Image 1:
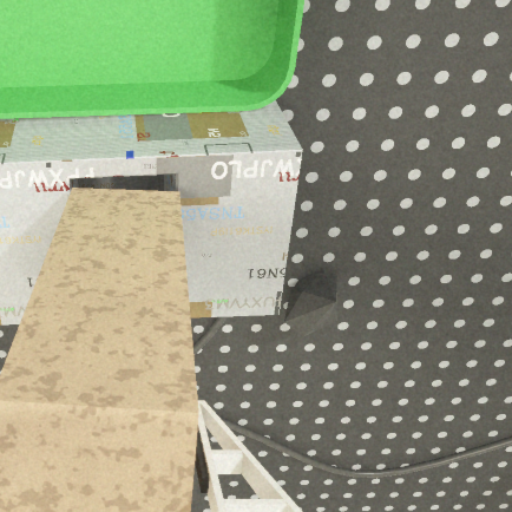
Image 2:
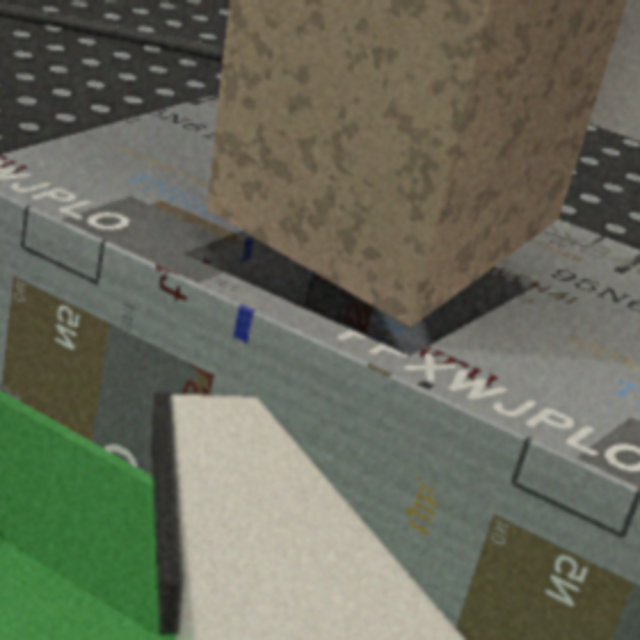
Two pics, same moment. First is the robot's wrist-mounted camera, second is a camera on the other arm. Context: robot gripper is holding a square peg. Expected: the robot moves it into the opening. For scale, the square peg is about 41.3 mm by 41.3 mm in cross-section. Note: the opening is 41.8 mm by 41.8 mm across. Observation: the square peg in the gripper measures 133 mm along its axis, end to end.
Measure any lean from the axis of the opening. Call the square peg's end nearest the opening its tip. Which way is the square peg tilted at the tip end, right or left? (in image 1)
Right
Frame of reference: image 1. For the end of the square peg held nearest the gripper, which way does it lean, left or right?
left
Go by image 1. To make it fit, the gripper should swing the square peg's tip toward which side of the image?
Left
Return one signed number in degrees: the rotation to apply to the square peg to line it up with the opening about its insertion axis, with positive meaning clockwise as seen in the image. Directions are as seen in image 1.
-2.9
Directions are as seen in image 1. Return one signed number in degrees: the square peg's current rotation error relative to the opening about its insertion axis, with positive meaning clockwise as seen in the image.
2.9
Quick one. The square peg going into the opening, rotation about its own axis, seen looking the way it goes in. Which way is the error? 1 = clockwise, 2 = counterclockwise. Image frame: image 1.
1
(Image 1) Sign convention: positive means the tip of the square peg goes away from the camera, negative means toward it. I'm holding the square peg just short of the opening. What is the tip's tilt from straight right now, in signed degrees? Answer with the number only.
12.5
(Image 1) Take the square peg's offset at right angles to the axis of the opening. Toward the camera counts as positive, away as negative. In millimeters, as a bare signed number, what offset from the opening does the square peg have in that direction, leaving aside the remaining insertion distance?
-1.7
